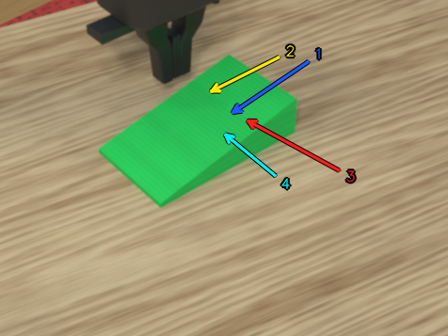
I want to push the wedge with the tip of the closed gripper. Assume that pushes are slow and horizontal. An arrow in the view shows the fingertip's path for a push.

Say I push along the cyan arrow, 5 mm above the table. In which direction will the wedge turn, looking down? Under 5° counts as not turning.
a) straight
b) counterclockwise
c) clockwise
a
